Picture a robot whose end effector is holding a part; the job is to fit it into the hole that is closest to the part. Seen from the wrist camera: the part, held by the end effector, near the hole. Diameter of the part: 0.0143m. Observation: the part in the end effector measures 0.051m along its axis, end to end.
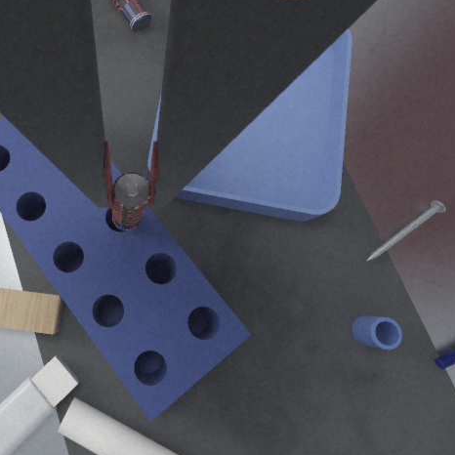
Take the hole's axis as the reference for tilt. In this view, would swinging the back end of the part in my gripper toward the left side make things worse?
No
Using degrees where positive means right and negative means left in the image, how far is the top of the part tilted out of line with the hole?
3°
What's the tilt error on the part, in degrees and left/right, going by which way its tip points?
3° left
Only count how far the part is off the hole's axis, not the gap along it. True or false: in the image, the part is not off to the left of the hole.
True
